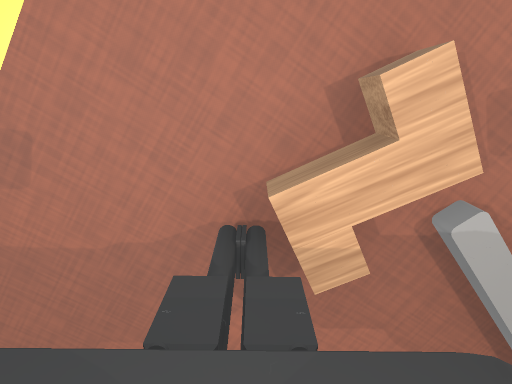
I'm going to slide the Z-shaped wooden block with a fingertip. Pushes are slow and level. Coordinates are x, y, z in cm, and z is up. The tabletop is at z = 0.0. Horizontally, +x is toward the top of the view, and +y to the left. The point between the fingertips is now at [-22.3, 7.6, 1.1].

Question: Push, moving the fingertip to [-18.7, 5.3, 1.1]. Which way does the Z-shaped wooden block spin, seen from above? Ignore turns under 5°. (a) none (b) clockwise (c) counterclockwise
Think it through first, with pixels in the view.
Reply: The push goes from [242, 242] to [287, 178].
In the view, it goes mostly up.
The center of mass is at [364, 177].
The push's line passes left of the center of mass.
Pushing up, left of the center of mass, turns it clockwise.
Answer: b
